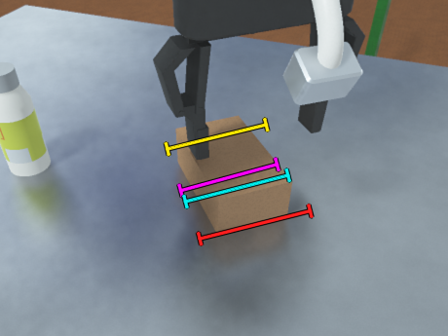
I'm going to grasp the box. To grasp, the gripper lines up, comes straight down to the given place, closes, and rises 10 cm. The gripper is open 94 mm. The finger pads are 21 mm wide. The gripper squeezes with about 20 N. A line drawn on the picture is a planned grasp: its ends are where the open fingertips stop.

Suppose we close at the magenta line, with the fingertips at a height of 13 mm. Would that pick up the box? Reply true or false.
true
